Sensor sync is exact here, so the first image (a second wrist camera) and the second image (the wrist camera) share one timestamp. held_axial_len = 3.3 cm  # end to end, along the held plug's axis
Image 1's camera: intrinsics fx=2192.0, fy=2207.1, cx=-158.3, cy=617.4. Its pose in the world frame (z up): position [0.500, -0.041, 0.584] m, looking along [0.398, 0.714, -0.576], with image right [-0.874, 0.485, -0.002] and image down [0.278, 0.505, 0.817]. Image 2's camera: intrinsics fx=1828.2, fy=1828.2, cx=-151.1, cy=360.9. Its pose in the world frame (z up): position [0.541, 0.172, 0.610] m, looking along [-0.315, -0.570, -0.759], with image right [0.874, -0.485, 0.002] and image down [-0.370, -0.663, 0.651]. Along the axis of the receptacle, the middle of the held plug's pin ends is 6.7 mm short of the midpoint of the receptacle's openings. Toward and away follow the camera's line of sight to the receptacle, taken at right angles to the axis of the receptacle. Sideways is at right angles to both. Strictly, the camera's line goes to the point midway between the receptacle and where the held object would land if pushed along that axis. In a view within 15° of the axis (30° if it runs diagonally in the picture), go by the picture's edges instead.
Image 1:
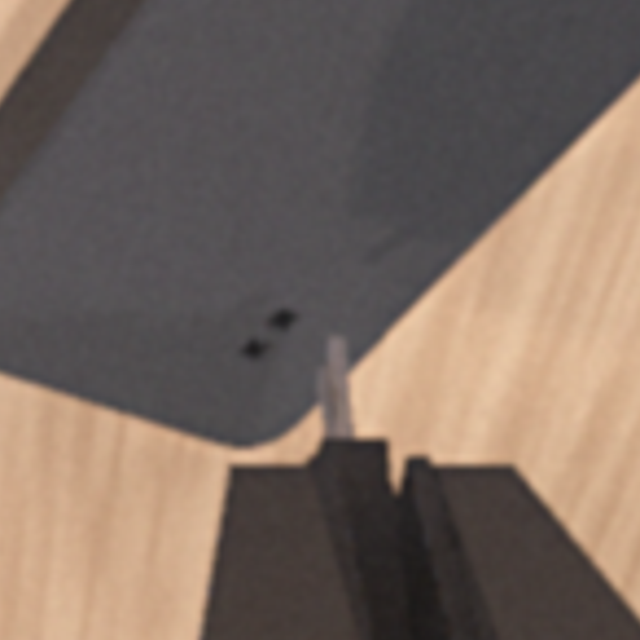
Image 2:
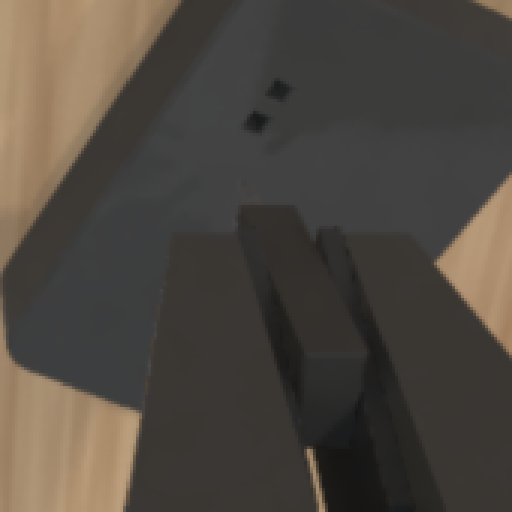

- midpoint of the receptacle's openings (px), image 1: (269, 335)
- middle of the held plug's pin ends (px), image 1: (330, 356)
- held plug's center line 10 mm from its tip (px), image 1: (343, 483)
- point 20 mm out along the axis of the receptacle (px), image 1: (302, 556)
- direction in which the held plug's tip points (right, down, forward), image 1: [0.00, -0.91, 0.42]
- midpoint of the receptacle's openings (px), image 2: (267, 108)
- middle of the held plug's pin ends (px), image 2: (241, 202)
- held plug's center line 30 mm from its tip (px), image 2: (320, 383)
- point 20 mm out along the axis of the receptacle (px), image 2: (312, 247)
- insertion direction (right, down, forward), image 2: [0.00, -0.65, 0.76]
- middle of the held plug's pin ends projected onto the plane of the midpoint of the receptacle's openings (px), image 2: (229, 158)
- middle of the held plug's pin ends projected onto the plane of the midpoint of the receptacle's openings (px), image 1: (318, 285)
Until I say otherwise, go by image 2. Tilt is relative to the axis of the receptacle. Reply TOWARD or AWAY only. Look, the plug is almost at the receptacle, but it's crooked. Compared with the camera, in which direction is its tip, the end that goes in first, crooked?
AWAY
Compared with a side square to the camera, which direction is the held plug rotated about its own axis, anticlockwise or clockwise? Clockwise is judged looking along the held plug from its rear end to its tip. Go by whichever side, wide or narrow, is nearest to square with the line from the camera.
clockwise
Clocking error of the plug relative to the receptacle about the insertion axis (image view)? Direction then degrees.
CCW 25 deg
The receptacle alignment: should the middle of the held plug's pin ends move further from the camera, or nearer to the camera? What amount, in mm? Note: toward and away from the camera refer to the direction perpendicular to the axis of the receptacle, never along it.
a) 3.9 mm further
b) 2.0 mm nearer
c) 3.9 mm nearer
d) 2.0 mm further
c
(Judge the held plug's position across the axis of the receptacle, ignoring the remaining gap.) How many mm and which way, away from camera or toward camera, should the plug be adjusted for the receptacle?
3.9 mm toward the camera.
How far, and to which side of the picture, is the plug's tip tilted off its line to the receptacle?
4° to the left
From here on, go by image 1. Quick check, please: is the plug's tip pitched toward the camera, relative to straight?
Yes
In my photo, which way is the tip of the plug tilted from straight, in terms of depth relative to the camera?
Toward the camera
